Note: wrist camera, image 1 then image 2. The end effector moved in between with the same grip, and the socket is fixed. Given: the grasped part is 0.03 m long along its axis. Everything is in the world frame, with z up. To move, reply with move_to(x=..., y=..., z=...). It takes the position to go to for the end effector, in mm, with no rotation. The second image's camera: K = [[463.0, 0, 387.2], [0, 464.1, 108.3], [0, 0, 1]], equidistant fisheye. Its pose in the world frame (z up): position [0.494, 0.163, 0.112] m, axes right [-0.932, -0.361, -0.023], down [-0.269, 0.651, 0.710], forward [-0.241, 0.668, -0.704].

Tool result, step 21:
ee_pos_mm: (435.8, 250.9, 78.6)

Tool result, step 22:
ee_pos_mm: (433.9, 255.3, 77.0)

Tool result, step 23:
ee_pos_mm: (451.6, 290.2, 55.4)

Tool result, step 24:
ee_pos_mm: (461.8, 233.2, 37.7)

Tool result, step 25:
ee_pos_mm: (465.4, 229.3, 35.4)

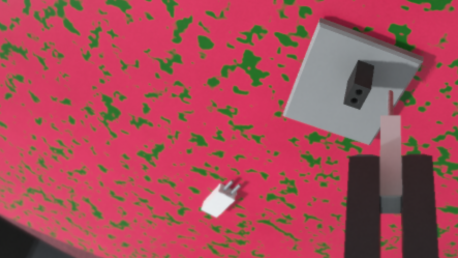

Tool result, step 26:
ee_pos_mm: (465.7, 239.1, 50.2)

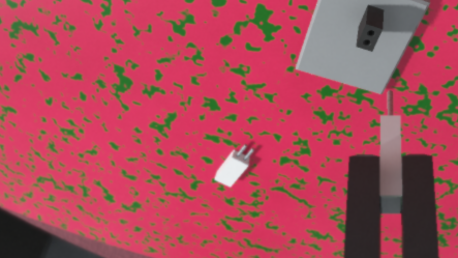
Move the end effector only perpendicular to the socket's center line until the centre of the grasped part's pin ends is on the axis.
move_to(x=472.2, y=239.9, z=50.2)

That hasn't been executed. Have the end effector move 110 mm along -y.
move_to(x=465.7, y=129.1, z=50.2)
